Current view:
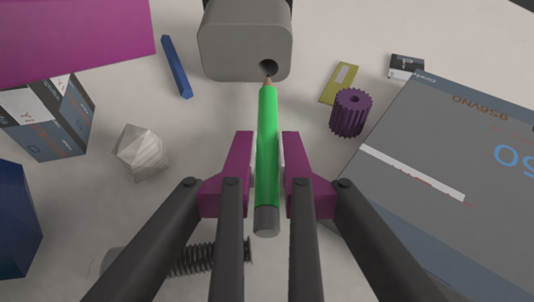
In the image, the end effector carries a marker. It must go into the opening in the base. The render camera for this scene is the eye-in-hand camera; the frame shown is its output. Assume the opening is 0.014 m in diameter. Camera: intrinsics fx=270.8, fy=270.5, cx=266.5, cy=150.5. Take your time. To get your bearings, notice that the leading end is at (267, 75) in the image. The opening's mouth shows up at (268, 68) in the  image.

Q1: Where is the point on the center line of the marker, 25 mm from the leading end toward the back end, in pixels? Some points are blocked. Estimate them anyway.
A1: (267, 101)
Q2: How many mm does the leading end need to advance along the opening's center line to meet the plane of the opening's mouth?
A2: 9.2 mm
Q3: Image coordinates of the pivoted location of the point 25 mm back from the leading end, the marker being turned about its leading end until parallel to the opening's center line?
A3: (267, 100)
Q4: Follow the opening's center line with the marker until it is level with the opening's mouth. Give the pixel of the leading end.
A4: (268, 66)
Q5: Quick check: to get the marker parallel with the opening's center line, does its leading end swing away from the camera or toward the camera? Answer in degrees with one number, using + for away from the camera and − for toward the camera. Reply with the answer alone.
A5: 0
